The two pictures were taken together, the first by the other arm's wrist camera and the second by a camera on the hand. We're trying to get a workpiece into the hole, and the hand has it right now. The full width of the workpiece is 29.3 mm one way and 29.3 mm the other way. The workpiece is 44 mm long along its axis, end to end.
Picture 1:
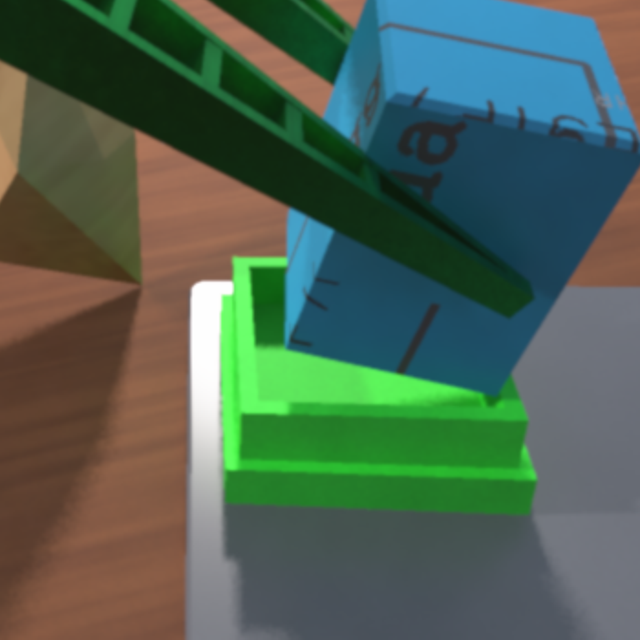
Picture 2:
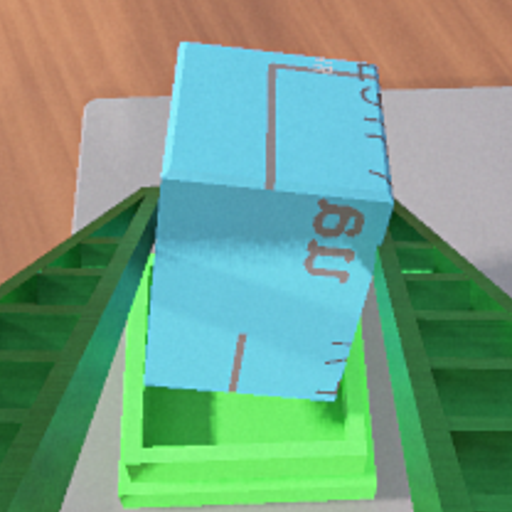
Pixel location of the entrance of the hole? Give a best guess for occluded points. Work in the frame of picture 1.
(364, 329)
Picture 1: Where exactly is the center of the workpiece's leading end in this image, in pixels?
(382, 303)
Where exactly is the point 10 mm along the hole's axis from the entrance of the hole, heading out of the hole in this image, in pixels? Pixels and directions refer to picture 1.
(369, 275)
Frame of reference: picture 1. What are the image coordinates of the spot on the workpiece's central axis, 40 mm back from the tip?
(487, 82)
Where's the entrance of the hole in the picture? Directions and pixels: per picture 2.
(243, 347)
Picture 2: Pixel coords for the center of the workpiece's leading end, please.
(242, 322)
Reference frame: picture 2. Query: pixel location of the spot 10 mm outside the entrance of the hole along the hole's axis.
(242, 320)
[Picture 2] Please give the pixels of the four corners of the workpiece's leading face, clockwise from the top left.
(166, 253), (321, 268), (326, 399), (150, 383)
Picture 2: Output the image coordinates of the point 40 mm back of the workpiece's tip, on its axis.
(275, 137)
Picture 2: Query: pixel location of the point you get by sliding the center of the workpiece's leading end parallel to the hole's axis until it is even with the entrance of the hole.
(242, 335)
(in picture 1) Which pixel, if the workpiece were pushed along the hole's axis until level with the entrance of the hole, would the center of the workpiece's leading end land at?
(379, 329)
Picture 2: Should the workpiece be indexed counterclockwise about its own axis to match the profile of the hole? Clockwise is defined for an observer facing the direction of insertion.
Yes
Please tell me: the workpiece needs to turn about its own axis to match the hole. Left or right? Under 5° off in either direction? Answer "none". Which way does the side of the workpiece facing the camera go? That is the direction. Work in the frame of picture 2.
none
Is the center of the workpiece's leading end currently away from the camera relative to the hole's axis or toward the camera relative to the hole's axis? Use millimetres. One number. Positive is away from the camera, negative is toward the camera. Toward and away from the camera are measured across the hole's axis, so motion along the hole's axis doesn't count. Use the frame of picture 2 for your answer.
2.2
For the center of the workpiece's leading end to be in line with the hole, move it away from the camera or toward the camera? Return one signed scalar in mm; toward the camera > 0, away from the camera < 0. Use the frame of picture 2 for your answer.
2.2
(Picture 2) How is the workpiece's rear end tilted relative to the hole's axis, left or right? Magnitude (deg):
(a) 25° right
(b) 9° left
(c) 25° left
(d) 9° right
d
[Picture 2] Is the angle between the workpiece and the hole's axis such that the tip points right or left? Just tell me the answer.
Left
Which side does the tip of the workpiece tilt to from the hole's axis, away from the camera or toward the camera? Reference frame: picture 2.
Toward
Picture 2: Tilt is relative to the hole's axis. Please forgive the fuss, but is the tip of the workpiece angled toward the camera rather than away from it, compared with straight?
Yes
